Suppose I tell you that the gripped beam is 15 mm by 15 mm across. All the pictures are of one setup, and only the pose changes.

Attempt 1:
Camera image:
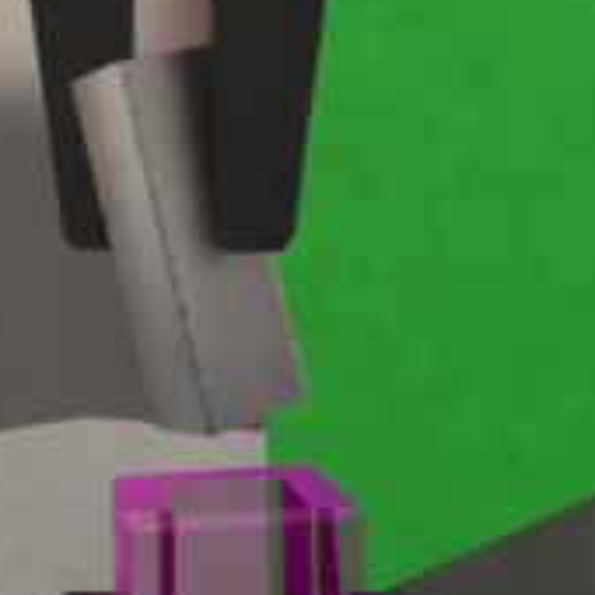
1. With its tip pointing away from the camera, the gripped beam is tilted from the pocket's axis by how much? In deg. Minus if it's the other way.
2

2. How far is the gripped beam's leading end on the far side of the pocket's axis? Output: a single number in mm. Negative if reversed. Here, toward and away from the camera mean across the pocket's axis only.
-0.3
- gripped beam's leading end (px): x=231, y=412

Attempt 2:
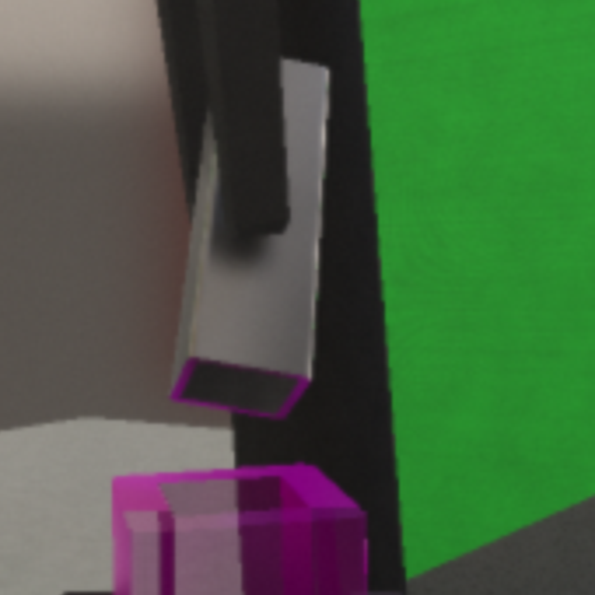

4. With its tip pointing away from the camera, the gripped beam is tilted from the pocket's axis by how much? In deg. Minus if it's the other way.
-31

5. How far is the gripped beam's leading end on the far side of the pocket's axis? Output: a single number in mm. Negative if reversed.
-5.4
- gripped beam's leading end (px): x=238, y=389
